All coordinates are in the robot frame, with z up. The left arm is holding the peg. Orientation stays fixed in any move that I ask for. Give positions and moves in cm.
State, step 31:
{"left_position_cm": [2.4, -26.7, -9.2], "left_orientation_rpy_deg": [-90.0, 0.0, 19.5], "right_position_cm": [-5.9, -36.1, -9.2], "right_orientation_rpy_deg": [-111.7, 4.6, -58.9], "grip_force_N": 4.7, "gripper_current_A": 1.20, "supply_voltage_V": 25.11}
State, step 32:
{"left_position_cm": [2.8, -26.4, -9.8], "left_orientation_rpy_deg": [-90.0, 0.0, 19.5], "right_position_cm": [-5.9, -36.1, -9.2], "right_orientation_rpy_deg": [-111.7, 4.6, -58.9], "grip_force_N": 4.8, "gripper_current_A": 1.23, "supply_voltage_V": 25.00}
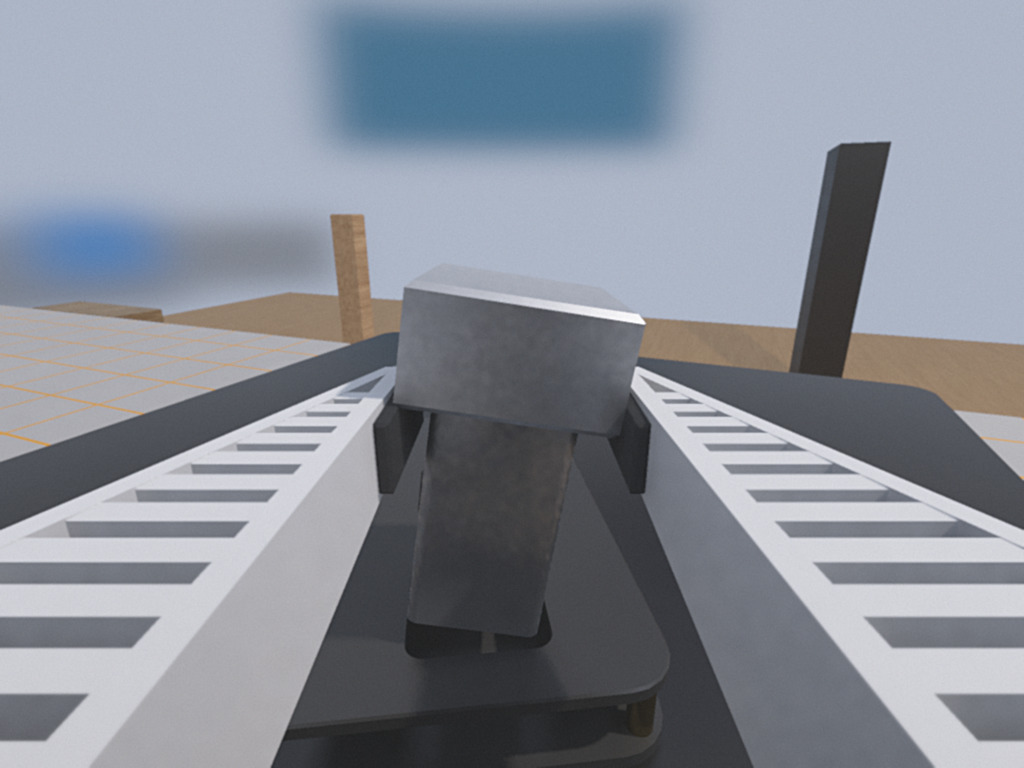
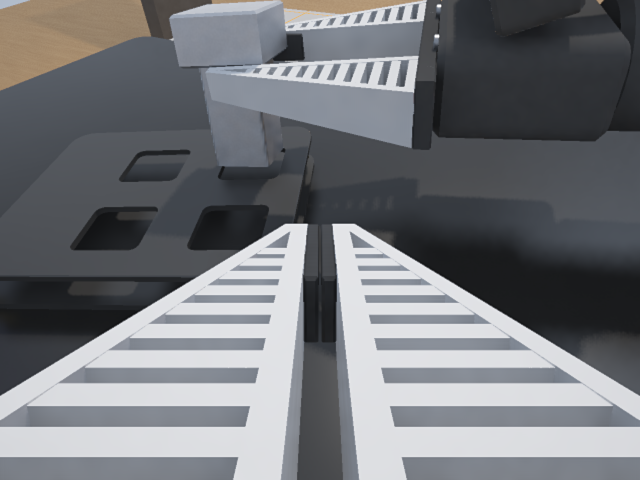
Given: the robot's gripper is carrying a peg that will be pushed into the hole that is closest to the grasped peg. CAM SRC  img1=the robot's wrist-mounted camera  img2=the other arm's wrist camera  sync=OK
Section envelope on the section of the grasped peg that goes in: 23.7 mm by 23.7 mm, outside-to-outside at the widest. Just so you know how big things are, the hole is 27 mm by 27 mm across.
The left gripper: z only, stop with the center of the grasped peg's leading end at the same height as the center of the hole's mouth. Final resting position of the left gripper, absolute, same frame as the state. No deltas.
[2.8, -26.4, -10.1]

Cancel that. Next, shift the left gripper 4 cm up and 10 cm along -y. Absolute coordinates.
[2.8, -36.4, -5.8]
